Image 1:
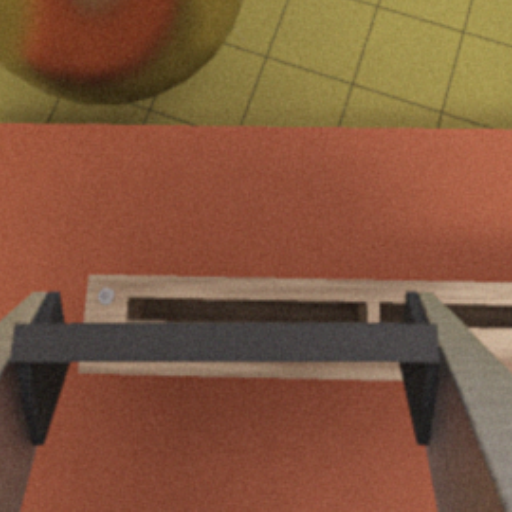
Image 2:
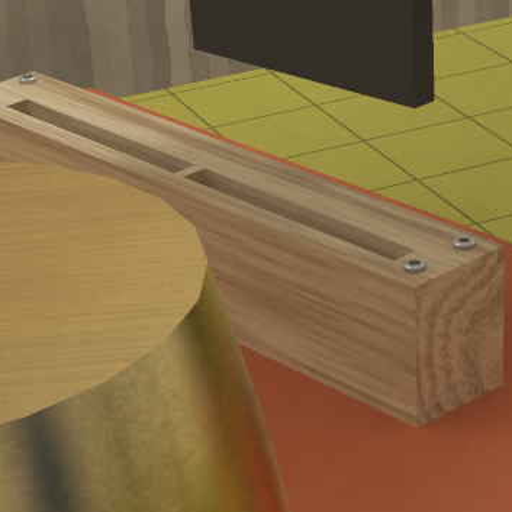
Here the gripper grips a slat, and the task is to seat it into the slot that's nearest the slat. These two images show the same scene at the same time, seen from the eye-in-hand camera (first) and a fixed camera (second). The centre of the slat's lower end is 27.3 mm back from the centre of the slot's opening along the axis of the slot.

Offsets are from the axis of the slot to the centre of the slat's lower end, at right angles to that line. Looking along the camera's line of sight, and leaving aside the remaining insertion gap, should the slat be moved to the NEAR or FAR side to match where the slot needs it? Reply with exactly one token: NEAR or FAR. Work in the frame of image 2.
NEAR
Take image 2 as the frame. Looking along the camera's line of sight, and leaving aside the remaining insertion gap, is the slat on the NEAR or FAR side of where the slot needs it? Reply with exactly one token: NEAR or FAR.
FAR
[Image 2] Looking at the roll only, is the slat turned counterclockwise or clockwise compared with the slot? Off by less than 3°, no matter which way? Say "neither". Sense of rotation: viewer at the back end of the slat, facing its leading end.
neither
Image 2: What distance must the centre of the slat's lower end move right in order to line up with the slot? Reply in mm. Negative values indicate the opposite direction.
-4.3
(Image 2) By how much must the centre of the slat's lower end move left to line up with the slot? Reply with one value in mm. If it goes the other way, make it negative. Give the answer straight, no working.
4.3
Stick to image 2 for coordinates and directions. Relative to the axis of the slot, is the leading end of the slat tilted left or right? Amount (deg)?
0°
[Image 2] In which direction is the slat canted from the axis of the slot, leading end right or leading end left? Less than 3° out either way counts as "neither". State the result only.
neither
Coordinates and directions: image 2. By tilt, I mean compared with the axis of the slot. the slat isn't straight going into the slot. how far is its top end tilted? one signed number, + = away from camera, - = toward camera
+2°
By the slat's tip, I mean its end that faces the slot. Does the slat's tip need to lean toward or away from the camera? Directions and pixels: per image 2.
It needs to lean away from the camera.
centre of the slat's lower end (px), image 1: (239, 335)
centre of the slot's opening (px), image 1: (246, 311)
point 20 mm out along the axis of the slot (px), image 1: (242, 309)
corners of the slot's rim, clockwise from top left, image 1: (127, 296), (367, 301), (368, 326), (125, 321)
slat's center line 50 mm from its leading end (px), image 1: (227, 341)
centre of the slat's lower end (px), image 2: (307, 74)
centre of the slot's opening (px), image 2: (293, 211)
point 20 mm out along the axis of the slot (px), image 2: (288, 117)
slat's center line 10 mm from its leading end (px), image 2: (304, 23)
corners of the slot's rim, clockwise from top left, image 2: (182, 176), (204, 168), (416, 250), (393, 260)
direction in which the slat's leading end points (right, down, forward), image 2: [0.08, 0.84, 0.53]
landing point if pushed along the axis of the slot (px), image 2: (314, 203)
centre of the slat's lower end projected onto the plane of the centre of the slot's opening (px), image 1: (245, 334)
